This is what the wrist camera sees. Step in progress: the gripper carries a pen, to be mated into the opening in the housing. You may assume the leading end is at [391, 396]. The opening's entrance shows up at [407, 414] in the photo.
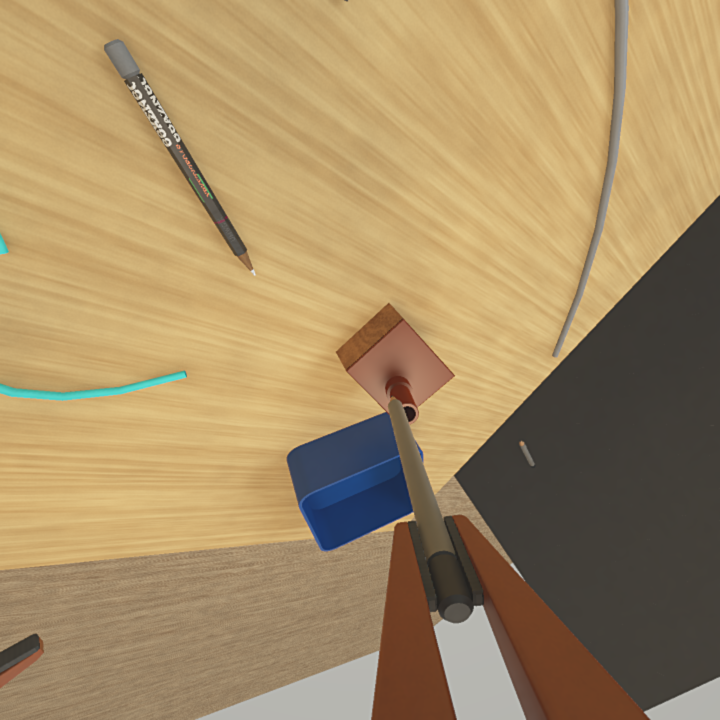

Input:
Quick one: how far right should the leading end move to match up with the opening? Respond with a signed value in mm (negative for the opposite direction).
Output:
4.9
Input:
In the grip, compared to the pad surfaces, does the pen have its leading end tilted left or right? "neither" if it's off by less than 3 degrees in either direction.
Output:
neither
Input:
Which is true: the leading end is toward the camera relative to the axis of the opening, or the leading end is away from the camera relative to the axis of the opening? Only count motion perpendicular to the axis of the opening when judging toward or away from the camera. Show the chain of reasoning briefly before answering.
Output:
Leading end at [391, 396], opening at [407, 414]
Gap along the axis ≈ 10.5 mm
Pushed straight in, it lands at [390, 389]
Its miss has a component of 29.0 px toward the camera
Scale that way ≈ 1.62 px/mm
Offset = 29.0 / 1.62 = 17.9 mm
Answer: Toward
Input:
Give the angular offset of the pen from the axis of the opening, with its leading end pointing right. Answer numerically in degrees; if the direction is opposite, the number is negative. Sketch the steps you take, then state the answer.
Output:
Leading end at [391, 396]
50 mm back along its center line: [406, 442]
If it were straight, that would be at [405, 442]
The difference has a component of 0.7 px right
At about 2.55 px/mm, that's 0.7 / 2.55 = 0.3 mm
Its rear end leans asin(0.3 / 50) = 0° that way
Answer: 0
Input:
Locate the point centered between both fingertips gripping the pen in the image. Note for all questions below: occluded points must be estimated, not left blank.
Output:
[429, 523]
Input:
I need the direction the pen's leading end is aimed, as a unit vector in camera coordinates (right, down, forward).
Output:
[-0.02, -0.26, 0.96]
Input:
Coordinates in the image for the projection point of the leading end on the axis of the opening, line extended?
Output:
[409, 422]
